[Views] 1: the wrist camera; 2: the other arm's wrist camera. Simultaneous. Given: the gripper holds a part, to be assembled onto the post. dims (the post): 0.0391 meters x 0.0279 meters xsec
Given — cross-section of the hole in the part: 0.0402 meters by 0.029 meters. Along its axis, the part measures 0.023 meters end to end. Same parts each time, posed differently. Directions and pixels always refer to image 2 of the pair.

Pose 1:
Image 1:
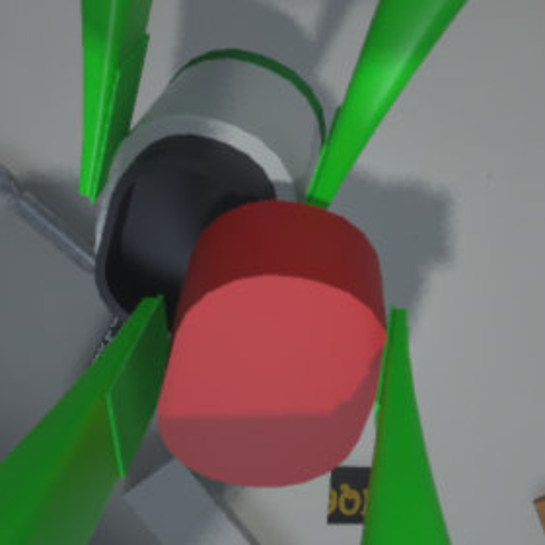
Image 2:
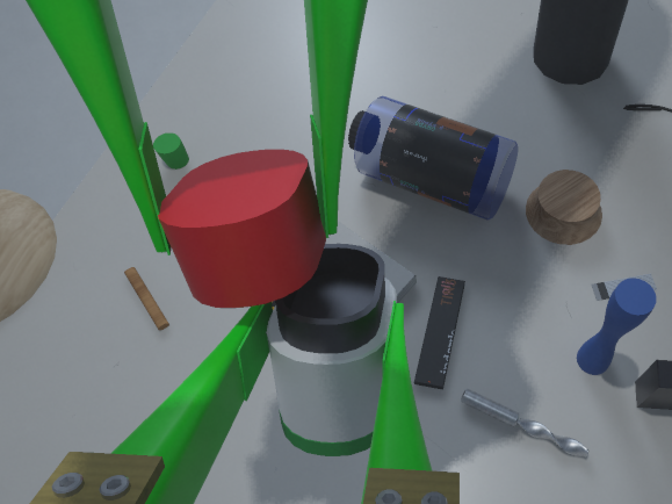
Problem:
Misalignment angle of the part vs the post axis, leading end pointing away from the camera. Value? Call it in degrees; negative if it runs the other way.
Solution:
-3
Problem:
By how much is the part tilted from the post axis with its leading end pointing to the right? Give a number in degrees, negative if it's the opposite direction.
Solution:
8
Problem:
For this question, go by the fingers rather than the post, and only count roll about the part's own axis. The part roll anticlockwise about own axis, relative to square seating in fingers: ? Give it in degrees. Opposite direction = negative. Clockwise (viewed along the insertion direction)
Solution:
-18
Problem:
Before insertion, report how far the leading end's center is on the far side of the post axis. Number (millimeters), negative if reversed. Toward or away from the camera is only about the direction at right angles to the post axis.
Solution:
6

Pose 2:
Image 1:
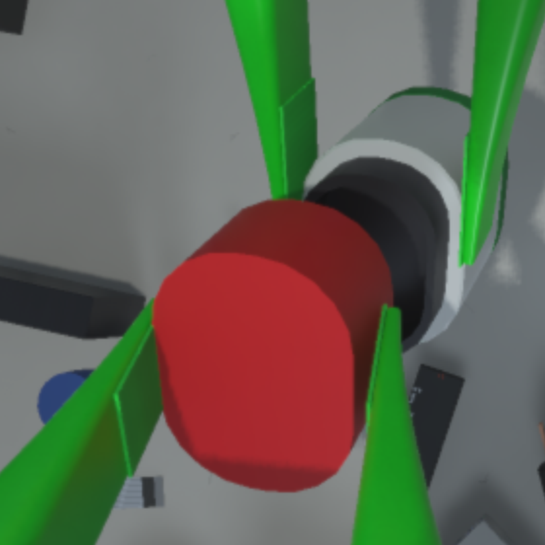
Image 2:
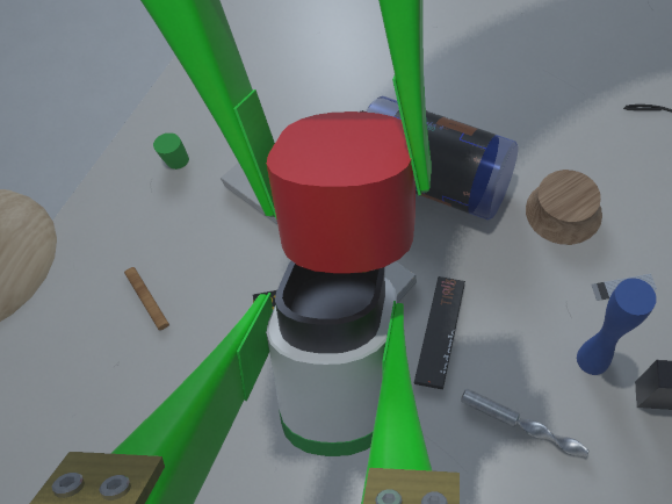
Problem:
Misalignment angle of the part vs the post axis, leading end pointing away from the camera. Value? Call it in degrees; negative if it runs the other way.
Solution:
0
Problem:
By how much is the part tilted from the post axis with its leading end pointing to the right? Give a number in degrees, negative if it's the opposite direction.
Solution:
2
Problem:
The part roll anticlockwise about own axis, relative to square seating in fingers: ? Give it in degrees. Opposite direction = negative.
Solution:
-1
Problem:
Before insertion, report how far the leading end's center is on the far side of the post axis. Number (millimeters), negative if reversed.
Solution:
1

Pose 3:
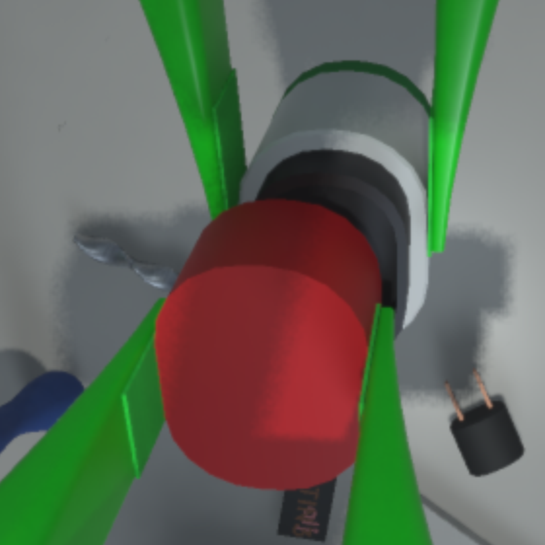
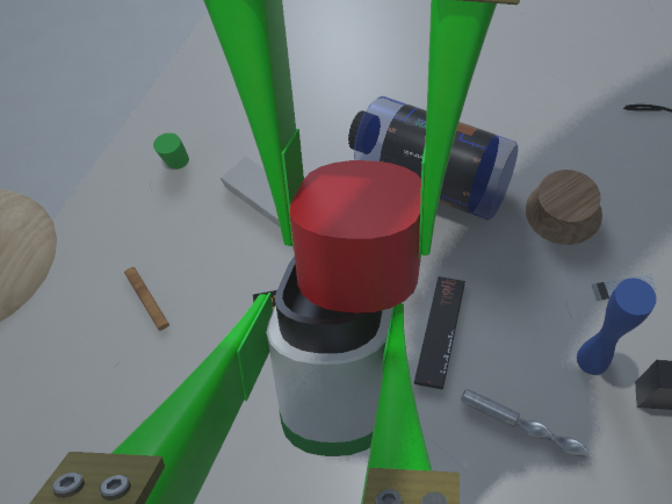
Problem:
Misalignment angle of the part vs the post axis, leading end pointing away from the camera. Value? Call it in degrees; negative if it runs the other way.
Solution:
0
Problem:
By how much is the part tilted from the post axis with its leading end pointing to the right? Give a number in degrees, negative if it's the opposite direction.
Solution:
0
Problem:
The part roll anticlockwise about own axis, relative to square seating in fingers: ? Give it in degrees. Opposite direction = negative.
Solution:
0
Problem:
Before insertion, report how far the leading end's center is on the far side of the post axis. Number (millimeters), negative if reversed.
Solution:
6

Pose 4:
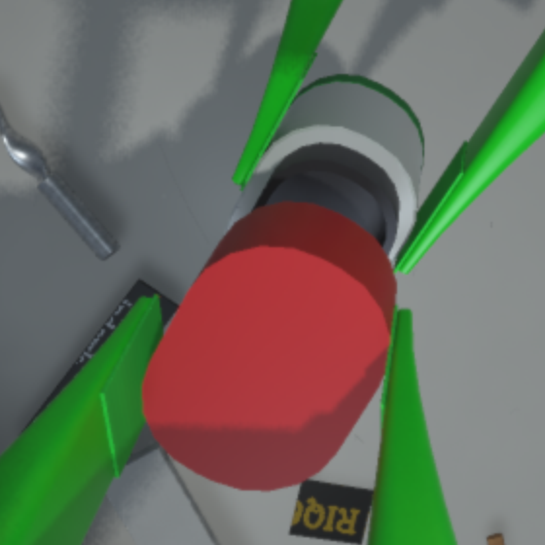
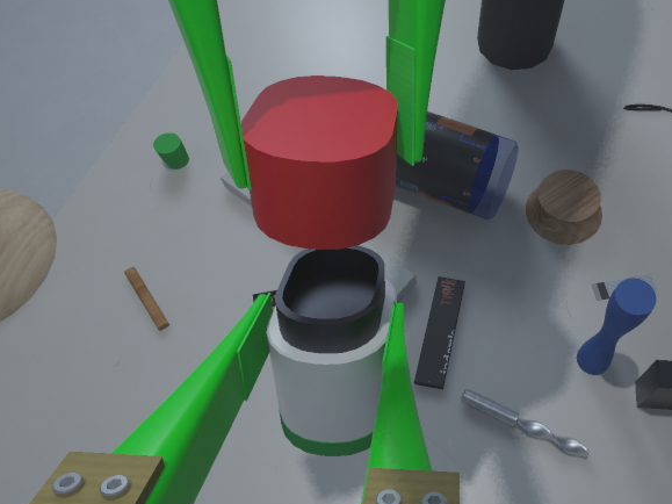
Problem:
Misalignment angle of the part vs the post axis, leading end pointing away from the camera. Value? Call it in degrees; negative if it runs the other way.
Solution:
5
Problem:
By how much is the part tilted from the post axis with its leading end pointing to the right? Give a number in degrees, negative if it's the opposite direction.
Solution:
-1
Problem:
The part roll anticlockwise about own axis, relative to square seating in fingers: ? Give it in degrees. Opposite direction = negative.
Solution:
-29
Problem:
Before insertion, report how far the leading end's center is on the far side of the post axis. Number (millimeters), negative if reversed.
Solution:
2

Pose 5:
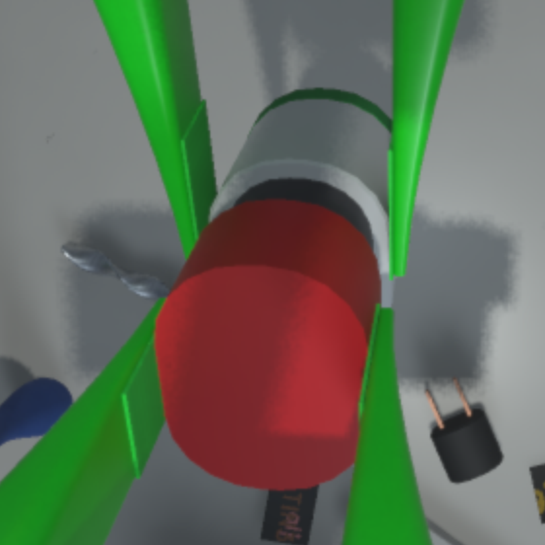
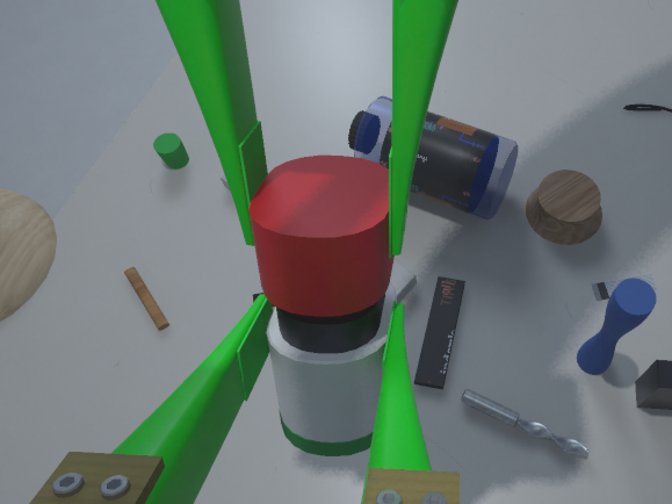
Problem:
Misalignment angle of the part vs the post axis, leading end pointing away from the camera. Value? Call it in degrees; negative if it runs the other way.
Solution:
0
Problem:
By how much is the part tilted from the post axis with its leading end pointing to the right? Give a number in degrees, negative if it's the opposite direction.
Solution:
0
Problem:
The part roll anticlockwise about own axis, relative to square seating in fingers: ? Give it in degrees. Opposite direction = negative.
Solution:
0
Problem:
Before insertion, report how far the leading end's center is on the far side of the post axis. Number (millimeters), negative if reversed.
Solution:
0

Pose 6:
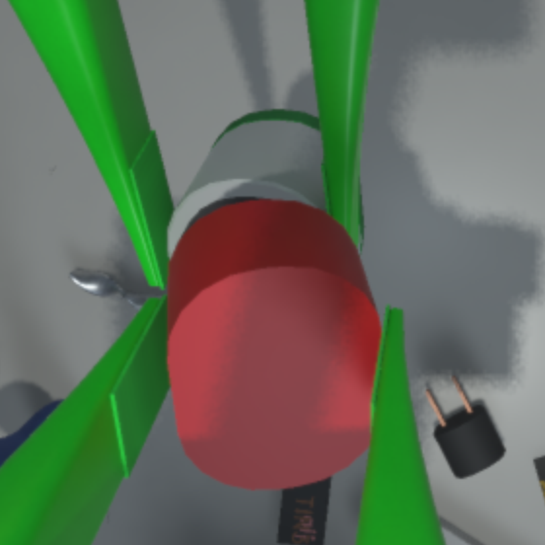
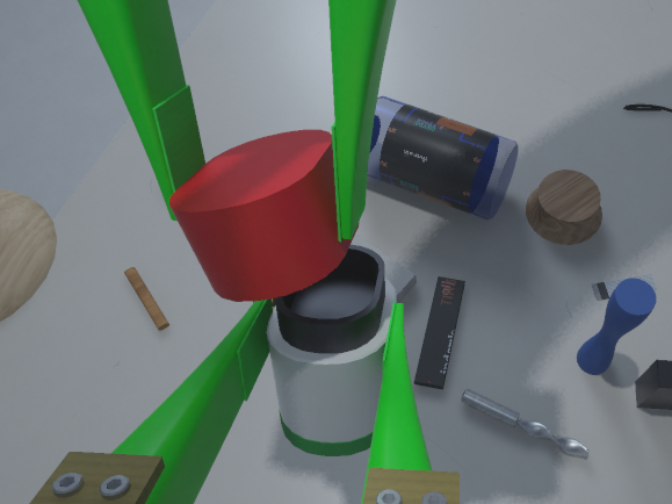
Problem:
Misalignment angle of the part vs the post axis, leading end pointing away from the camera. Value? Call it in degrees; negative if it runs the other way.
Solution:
-6
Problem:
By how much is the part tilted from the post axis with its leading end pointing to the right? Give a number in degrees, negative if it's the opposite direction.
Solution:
14
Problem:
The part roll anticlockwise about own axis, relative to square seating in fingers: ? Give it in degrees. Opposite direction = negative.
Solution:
0
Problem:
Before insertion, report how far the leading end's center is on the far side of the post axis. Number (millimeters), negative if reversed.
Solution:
-6
